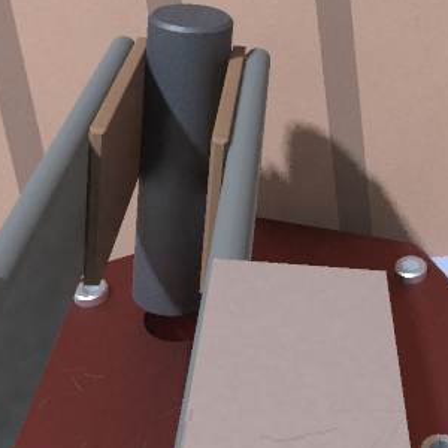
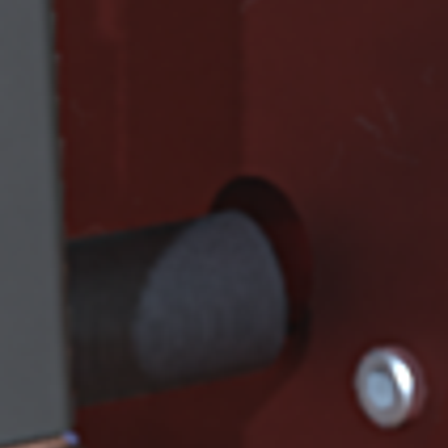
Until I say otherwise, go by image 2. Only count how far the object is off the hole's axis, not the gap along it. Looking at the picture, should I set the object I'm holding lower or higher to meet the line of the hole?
higher

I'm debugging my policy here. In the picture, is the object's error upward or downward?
Downward

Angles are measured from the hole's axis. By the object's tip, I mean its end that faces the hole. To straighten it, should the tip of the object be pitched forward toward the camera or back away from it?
The tip should be pitched back away from the camera.

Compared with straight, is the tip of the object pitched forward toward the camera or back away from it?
The tip is pitched forward toward the camera.

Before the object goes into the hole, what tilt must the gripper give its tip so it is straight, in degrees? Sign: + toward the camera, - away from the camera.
-10°

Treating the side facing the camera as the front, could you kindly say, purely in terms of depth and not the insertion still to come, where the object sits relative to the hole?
In front of it

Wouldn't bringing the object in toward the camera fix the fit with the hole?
No

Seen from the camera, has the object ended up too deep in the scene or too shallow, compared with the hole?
Too shallow
